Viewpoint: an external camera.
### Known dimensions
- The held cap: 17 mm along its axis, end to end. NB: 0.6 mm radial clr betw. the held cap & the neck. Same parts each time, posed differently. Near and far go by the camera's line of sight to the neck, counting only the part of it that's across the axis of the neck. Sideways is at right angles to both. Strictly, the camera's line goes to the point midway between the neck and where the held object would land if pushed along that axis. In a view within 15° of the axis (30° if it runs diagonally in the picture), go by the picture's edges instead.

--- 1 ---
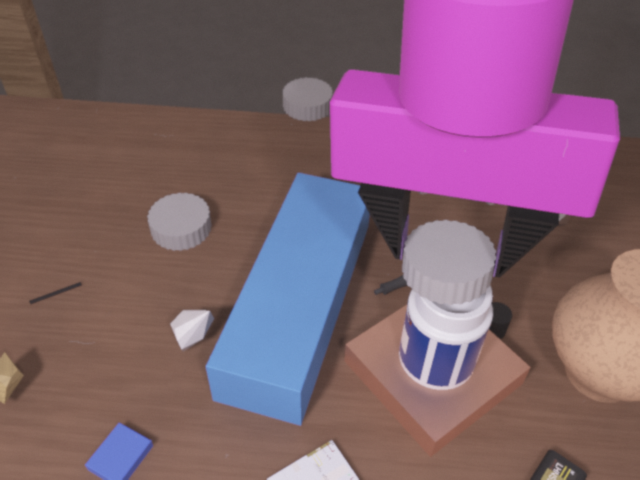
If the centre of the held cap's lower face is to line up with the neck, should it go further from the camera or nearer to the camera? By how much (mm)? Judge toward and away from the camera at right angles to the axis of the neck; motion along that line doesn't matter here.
Further, 7.1 mm
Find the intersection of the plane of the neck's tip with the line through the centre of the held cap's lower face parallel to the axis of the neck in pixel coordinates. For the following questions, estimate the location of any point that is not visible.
(441, 294)
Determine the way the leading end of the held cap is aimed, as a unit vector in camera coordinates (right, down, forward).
[0.03, 0.74, 0.68]
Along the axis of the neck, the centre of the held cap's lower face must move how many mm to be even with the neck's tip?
21.8 mm

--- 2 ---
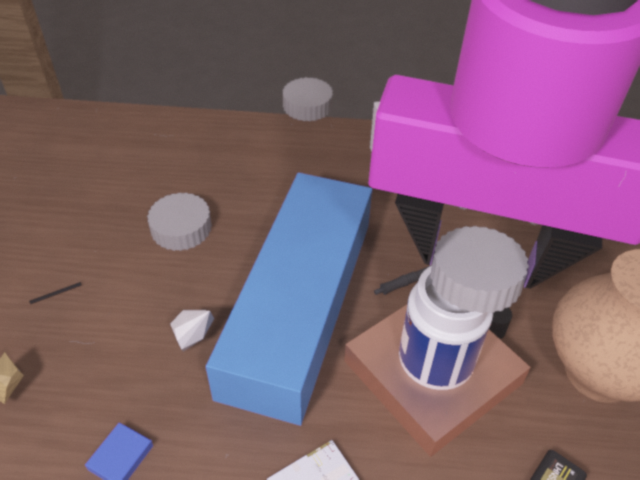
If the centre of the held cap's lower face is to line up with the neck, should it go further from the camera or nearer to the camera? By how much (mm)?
Further, 9.5 mm
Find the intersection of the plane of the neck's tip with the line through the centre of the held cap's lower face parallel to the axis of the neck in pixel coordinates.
(467, 305)
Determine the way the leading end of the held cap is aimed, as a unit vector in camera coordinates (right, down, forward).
[0.00, 0.74, 0.67]
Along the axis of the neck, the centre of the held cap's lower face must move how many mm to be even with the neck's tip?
25.2 mm

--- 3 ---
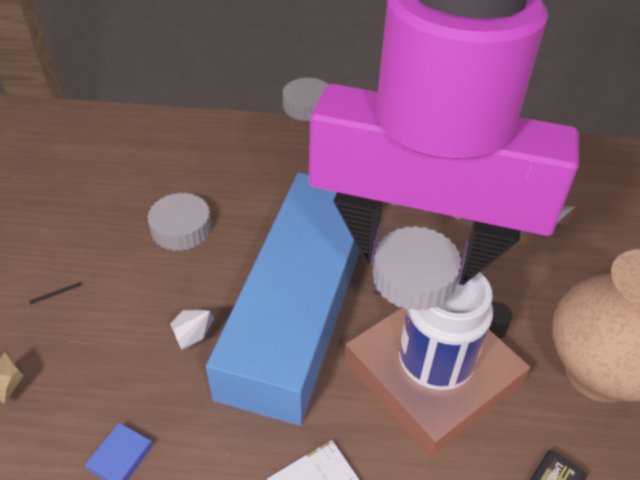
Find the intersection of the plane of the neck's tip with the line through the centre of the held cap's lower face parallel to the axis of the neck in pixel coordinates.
(414, 279)
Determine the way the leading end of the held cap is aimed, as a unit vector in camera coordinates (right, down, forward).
[0.01, 0.67, 0.74]
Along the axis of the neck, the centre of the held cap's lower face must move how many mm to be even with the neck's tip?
3.5 mm

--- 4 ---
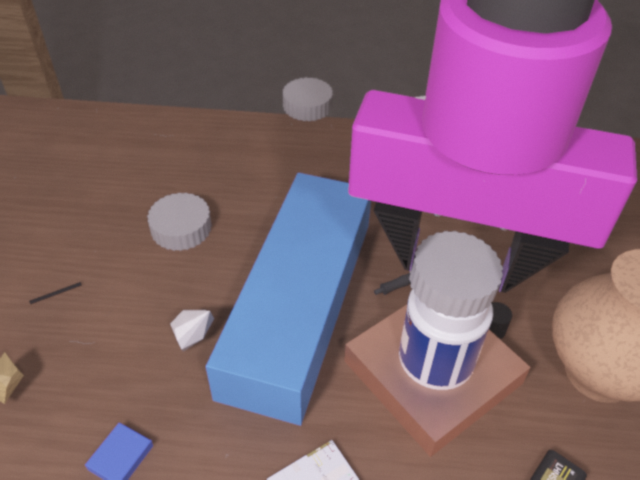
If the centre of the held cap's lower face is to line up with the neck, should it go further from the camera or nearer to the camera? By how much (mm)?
Further, 3.5 mm
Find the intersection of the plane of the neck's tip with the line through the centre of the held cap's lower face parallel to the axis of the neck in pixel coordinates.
(449, 292)
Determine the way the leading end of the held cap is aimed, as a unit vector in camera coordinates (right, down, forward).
[-0.07, 0.67, 0.74]
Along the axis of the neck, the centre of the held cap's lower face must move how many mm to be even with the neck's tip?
9.4 mm

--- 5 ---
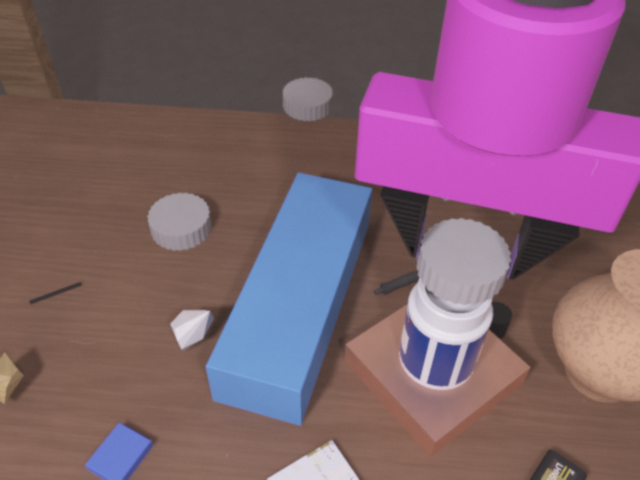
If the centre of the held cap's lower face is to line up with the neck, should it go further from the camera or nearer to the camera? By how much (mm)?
0.0 mm
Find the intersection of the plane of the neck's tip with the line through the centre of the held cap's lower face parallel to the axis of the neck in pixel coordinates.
(455, 288)
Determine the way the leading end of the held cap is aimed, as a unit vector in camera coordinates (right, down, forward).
[-0.01, 0.68, 0.73]
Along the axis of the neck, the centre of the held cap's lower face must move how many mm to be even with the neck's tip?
18.1 mm

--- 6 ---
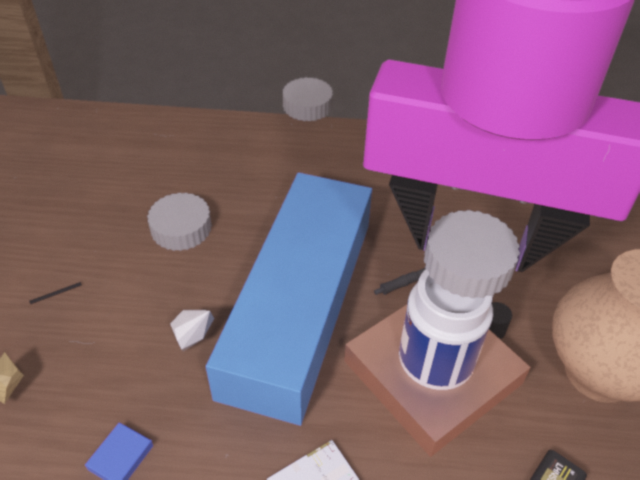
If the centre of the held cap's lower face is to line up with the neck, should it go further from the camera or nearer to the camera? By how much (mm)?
Nearer, 2.3 mm
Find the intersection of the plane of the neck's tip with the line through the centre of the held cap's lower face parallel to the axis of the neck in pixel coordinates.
(461, 287)
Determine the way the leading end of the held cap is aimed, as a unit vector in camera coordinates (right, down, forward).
[0.00, 0.66, 0.75]
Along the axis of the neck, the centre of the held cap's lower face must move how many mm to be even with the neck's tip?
23.7 mm

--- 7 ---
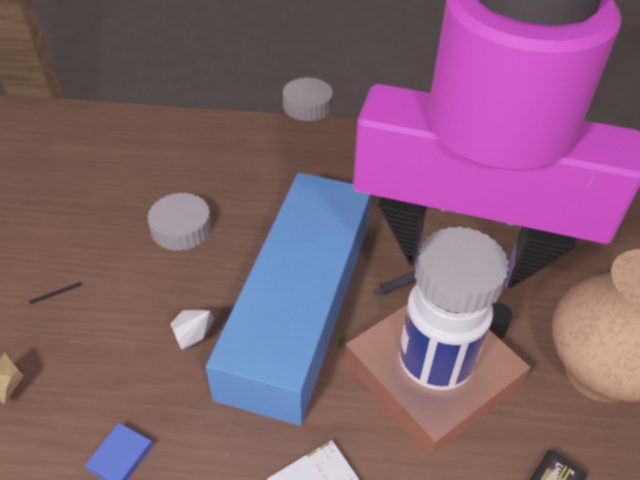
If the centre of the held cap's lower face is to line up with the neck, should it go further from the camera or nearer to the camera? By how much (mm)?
Further, 2.5 mm
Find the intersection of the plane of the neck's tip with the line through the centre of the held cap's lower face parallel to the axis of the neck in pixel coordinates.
(454, 292)
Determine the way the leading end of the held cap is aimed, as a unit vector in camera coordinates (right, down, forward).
[-0.01, 0.68, 0.73]
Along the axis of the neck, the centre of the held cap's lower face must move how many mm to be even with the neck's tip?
13.2 mm

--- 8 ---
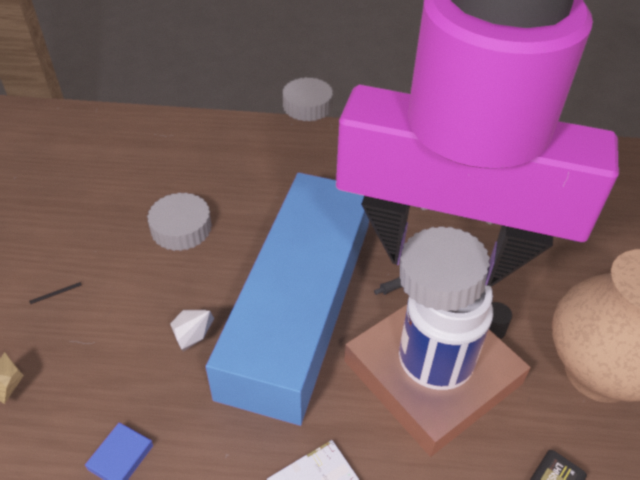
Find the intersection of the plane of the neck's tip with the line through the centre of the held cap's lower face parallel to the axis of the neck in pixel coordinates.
(440, 285)
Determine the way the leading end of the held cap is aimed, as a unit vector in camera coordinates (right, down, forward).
[0.07, 0.70, 0.72]
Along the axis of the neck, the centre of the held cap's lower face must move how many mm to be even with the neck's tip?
8.6 mm
